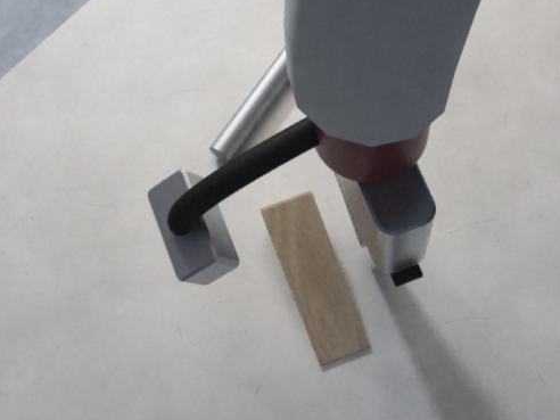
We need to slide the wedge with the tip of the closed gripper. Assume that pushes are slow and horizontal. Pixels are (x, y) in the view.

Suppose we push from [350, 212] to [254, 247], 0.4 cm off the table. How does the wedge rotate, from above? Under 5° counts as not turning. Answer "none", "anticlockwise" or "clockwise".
anticlockwise

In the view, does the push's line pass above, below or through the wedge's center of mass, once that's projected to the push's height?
Above it

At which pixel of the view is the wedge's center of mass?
[308, 261]
